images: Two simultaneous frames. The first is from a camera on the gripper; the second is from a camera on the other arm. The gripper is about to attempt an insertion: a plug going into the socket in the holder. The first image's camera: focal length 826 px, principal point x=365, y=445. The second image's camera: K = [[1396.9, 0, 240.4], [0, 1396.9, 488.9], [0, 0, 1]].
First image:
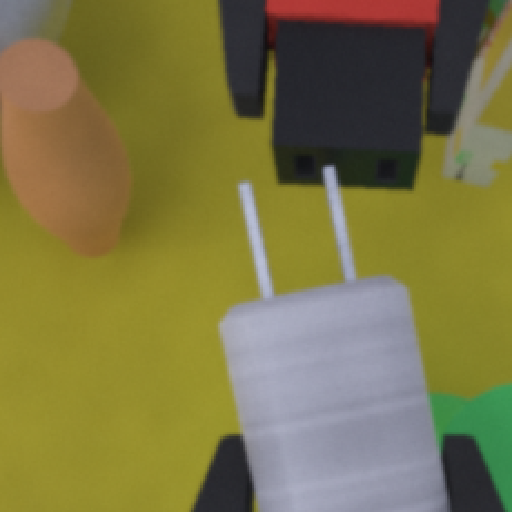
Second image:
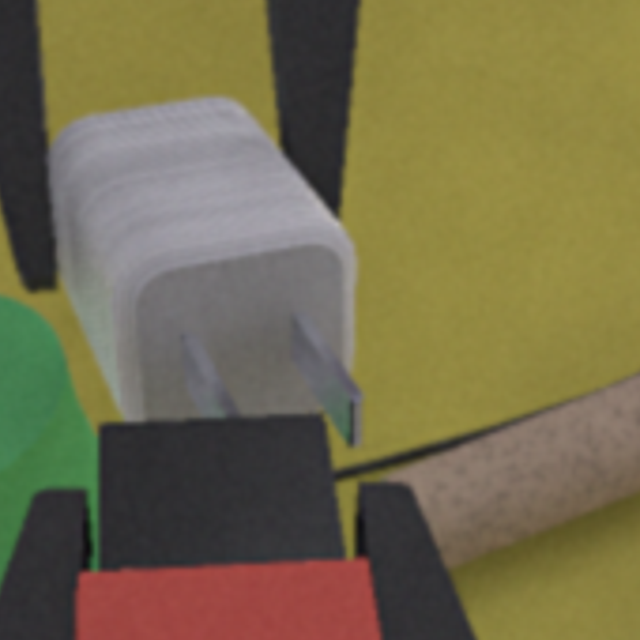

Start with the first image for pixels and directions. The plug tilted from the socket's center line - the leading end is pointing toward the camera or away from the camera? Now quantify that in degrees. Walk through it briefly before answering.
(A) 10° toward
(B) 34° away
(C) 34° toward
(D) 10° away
If it were straight, the plug would be seen about 67° from end-on
It's seen about 77° from end-on
Its back end leans 77 - 67 = 10° away from the camera, so its leading end points toward the camera
Final answer: A
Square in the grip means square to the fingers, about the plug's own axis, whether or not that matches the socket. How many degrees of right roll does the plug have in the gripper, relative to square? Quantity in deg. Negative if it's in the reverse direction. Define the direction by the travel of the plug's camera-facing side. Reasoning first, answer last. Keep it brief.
Across its leading end, its midline runs from x=241, y=186 to x=332, y=168
Square in the fingers, that would run from x=241, y=187 to x=332, y=168
So it's rolled about 1° right
Final answer: 1
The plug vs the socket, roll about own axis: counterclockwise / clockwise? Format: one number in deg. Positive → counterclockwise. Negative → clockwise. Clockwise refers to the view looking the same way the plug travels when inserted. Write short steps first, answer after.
Across its leading end, its midline runs from x=241, y=186 to x=332, y=168
Matched to the socket, that would run from x=240, y=186 to x=332, y=168
So it's rolled about 0°
Final answer: 0
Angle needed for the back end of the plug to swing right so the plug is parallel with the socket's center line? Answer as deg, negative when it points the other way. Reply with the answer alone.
-14
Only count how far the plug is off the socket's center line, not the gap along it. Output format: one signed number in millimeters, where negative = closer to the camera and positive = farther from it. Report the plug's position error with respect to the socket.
-0.9
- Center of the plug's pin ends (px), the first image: x=286, y=177
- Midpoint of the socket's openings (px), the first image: x=346, y=169
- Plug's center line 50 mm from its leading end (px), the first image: x=352, y=497
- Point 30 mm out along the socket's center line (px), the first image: x=337, y=360
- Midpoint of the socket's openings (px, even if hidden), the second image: x=212, y=467
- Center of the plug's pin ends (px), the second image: x=299, y=436
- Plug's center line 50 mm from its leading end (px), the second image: x=167, y=219
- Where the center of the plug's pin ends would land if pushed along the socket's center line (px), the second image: x=301, y=454
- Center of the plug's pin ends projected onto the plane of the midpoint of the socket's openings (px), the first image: x=287, y=162
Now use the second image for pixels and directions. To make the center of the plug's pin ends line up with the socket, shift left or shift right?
Left
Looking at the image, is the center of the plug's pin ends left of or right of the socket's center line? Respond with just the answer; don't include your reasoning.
Right
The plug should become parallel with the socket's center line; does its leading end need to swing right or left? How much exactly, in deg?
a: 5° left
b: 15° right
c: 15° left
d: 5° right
c
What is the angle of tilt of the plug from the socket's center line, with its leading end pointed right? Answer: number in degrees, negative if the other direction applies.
15
